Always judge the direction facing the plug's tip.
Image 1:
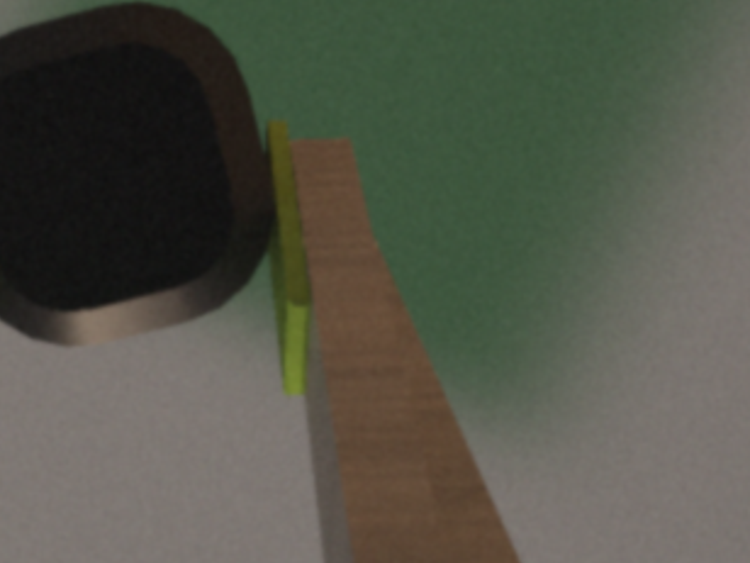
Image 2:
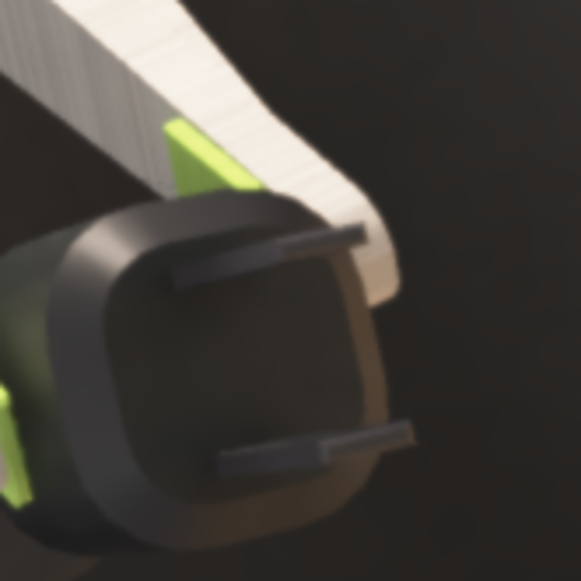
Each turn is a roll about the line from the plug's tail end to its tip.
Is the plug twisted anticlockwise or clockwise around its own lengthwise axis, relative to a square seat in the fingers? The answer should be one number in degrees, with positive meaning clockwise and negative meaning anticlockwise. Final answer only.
13
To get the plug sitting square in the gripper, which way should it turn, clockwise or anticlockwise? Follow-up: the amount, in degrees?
Anticlockwise, 13°
